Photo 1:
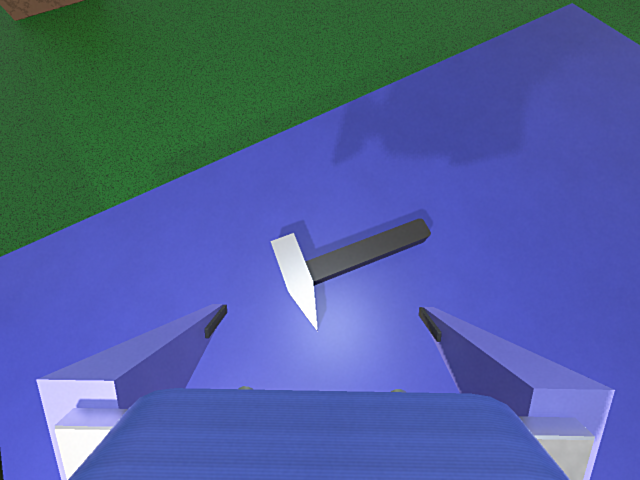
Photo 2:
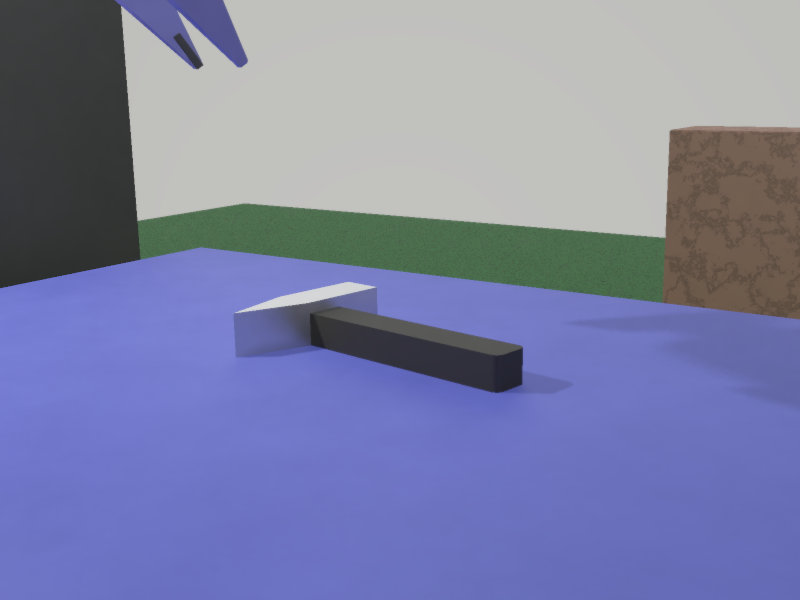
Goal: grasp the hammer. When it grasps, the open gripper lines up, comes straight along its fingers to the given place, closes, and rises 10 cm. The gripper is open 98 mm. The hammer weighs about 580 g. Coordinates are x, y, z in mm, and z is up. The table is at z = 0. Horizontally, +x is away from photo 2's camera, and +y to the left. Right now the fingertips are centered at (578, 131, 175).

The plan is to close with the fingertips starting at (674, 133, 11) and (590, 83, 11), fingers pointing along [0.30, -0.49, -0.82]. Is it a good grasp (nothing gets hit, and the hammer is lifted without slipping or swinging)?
Yes
